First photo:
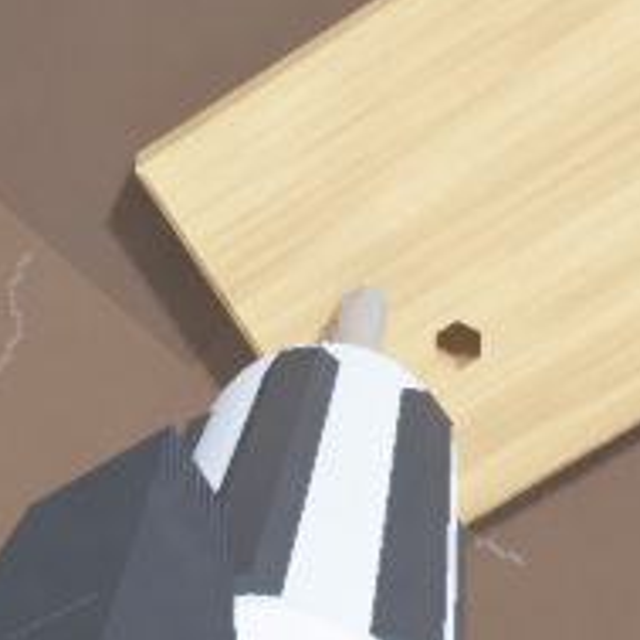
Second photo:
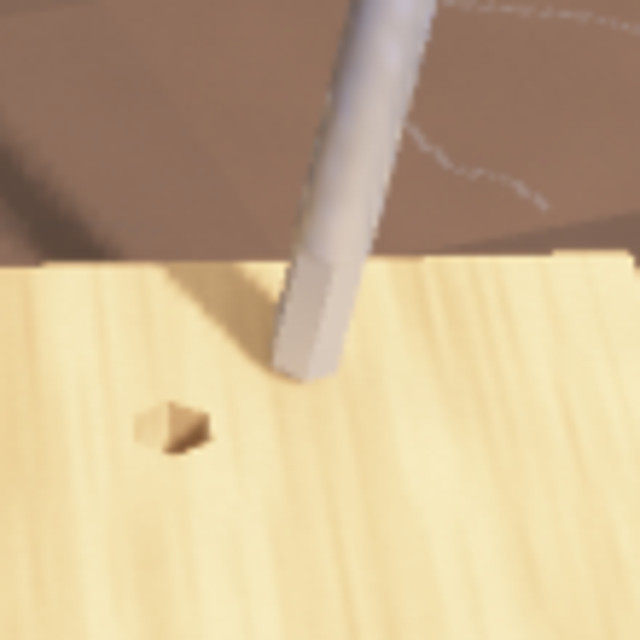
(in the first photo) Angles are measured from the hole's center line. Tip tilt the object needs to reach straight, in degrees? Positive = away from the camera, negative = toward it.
-8°

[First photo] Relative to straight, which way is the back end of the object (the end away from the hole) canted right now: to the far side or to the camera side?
Camera side

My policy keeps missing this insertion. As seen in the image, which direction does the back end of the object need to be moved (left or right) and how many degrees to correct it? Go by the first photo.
Right, 3 degrees

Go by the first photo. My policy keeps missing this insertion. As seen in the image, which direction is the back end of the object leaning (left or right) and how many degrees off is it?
Left, 3 degrees

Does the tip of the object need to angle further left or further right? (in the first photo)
Further left

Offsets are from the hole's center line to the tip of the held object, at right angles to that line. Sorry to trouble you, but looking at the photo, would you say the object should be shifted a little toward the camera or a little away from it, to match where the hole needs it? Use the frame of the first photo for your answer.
away

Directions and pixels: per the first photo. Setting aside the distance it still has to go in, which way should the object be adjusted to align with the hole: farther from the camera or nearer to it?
Farther

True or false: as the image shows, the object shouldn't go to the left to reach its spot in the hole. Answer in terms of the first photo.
True
